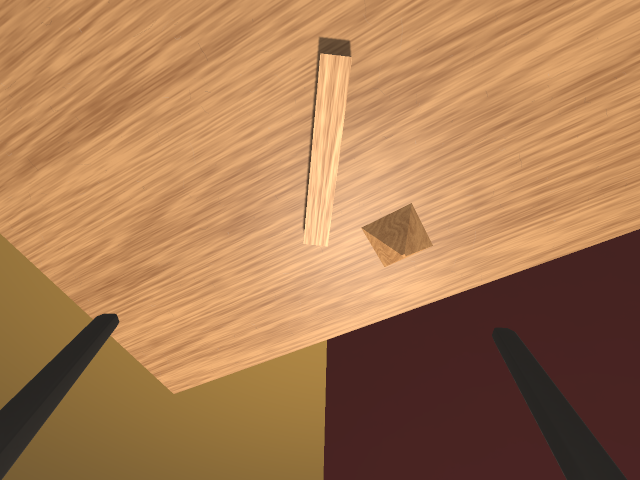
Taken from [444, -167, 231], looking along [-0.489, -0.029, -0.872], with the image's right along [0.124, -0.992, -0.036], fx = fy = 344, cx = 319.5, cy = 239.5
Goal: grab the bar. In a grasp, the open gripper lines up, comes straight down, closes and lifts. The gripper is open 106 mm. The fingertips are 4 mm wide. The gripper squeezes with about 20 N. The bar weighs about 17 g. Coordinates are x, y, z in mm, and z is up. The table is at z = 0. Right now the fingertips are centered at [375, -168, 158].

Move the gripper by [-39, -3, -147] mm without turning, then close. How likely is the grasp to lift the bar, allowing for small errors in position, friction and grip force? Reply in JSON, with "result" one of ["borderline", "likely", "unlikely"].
{"result": "borderline"}

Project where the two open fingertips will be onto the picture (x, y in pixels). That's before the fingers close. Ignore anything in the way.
[244, 218] and [393, 222]

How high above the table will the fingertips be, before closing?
11 mm

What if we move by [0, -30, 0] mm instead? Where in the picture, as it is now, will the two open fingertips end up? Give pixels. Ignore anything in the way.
[221, 330] and [595, 344]

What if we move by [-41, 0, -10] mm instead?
[150, 382] and [440, 394]

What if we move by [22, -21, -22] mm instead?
[212, 225] and [556, 235]

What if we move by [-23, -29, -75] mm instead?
[263, 257] and [472, 264]

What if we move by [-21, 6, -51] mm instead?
[174, 274] and [414, 282]

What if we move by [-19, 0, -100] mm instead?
[220, 223] and [408, 228]

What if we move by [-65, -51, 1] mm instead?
[279, 464] and [562, 477]
